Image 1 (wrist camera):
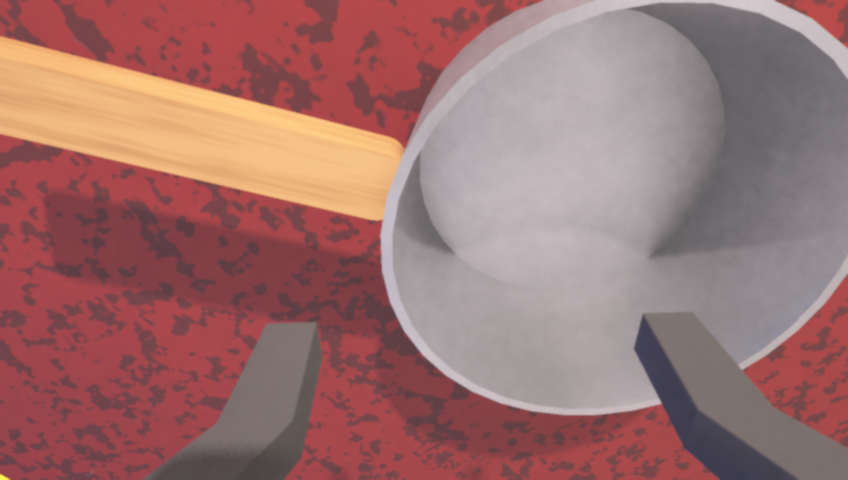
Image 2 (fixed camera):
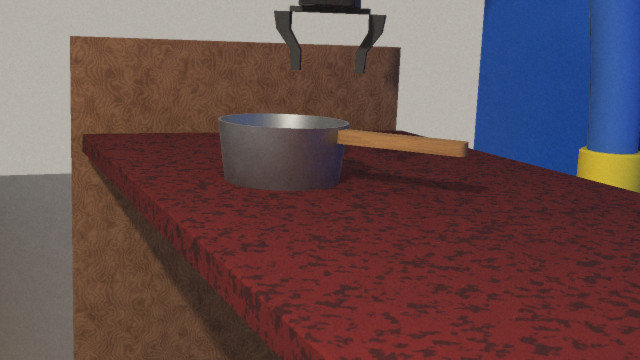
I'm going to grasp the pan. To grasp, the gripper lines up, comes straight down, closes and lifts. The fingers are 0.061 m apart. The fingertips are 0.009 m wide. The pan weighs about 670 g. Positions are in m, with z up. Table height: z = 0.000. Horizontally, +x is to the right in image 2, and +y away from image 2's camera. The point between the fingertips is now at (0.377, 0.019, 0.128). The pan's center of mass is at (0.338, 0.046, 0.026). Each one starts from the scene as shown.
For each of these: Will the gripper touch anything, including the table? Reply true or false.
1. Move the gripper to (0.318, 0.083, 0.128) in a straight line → false
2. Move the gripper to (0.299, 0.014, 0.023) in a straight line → true
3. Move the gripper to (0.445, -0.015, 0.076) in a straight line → false
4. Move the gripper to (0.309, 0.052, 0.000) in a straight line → true
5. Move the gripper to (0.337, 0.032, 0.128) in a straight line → false
